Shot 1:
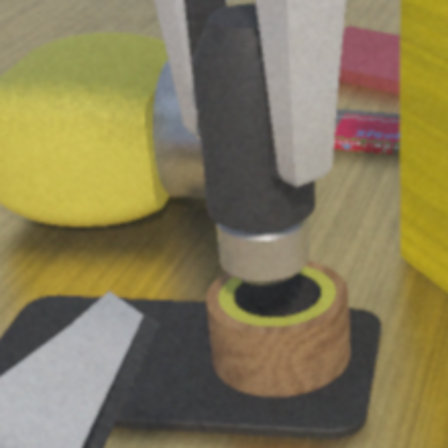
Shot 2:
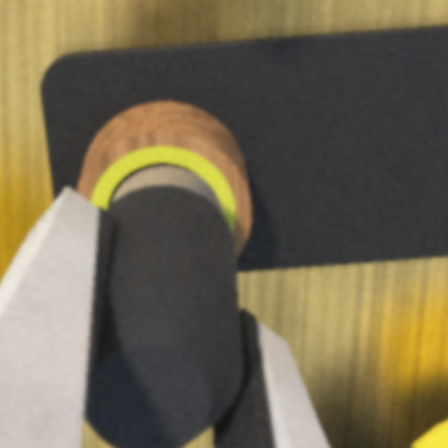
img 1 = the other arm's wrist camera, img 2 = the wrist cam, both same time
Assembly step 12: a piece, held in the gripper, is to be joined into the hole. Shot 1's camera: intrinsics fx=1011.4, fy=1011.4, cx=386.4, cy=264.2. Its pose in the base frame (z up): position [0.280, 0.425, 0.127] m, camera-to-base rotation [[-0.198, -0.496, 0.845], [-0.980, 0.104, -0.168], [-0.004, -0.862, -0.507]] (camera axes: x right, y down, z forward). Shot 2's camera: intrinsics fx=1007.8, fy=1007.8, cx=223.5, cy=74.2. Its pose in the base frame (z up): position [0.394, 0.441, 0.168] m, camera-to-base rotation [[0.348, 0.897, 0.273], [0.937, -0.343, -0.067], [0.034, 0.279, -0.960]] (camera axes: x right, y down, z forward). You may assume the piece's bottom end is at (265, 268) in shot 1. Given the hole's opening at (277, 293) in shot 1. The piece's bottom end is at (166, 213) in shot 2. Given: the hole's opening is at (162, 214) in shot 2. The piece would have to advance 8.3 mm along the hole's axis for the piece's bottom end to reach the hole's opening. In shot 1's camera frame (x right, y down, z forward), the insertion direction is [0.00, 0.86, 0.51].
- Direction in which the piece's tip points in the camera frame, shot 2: [-0.01, -0.25, 0.97]
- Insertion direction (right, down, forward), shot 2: [-0.03, -0.28, 0.96]
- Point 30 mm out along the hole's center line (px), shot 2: (157, 308)
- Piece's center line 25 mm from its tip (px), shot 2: (159, 289)

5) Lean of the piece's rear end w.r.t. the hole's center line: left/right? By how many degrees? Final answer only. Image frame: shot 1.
1 degree right
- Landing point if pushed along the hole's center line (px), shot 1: (268, 303)
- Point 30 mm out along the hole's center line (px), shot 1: (268, 158)
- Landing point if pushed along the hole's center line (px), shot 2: (168, 192)

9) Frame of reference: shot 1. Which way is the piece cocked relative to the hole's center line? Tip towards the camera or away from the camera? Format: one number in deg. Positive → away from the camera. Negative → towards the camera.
2

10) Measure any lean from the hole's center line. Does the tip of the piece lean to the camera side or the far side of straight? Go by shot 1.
It leans to the far side, by 2°.
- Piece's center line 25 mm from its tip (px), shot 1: (258, 152)

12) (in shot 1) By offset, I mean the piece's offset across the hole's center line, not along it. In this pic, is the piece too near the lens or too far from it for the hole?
Too near

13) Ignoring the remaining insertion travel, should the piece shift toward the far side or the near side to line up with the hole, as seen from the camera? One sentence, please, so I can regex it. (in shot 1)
It should shift toward the far side.
